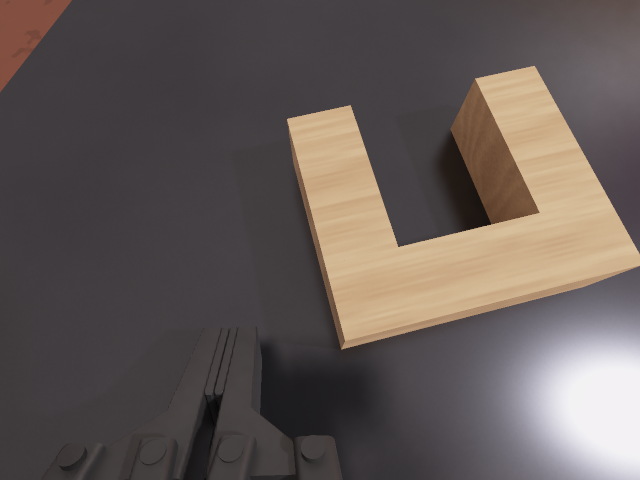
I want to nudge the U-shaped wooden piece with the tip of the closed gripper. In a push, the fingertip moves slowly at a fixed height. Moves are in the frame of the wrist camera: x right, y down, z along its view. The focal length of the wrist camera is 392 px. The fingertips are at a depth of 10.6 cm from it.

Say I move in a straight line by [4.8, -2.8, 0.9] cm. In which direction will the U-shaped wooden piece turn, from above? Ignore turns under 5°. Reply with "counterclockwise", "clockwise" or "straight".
straight

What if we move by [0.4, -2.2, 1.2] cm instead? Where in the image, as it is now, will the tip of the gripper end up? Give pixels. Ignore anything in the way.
[256, 259]

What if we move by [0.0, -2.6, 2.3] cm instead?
[248, 247]

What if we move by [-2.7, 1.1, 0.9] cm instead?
[147, 374]

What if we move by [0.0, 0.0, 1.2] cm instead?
[242, 333]
